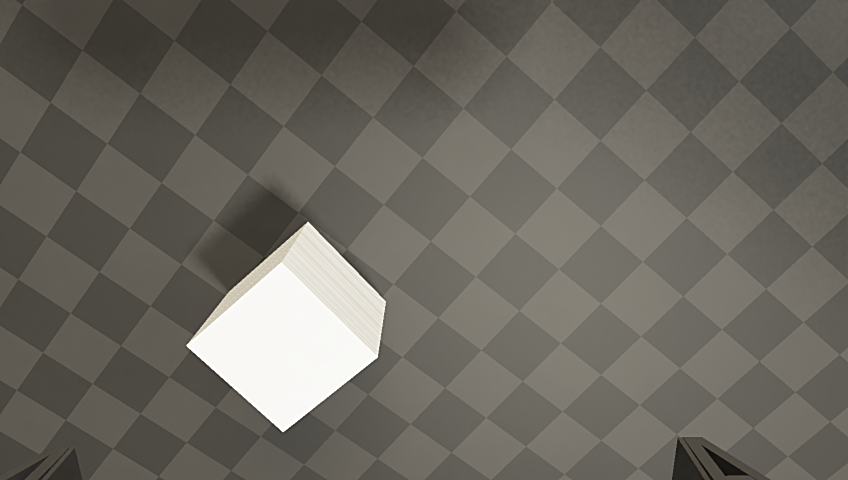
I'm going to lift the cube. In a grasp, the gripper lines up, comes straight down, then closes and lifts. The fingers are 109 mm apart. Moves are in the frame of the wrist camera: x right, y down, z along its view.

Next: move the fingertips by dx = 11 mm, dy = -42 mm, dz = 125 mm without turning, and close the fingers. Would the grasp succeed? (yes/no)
no
